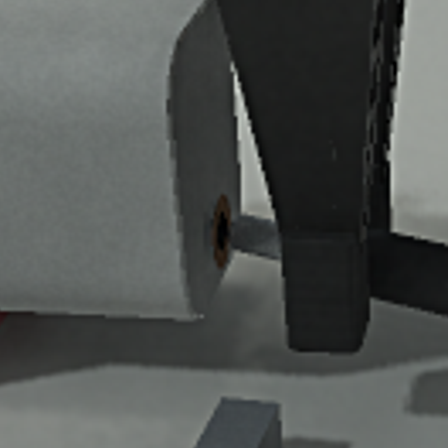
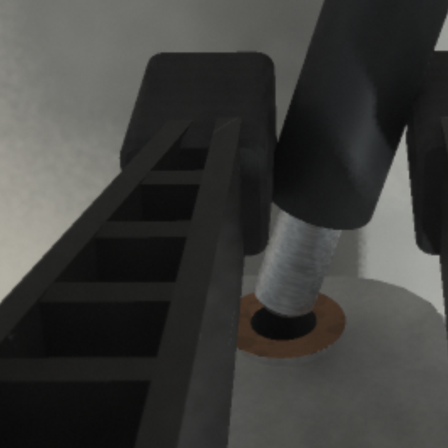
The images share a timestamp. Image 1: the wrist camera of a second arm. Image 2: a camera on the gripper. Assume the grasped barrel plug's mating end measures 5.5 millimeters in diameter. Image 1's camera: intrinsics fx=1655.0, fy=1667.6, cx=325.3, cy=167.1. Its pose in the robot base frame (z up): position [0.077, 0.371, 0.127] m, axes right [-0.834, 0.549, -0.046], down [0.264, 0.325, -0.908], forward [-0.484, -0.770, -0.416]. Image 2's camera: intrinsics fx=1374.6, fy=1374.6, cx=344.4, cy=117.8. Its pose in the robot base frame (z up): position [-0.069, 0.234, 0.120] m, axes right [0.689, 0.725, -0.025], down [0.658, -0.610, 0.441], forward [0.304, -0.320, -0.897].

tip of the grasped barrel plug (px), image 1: (234, 231)
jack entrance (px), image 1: (221, 231)
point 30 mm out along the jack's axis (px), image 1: (427, 239)
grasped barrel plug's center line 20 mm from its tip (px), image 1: (357, 259)
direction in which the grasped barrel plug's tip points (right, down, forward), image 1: [-0.89, -0.18, 0.43]
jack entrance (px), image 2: (283, 321)
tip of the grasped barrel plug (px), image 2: (281, 304)
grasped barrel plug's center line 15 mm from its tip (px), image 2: (332, 157)
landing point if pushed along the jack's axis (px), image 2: (282, 321)
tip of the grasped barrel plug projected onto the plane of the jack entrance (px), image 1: (222, 230)
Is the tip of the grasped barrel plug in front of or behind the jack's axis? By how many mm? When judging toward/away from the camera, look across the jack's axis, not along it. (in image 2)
0.0 mm
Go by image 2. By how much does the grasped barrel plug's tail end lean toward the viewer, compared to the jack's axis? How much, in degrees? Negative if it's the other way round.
0
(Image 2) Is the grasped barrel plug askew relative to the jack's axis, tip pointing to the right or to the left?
left
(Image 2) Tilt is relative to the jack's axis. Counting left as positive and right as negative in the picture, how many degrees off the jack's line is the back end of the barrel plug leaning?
-18°
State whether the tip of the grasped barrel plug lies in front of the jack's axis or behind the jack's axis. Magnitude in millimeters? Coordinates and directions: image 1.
0.1 mm behind
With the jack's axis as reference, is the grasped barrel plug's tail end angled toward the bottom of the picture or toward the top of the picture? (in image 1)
down
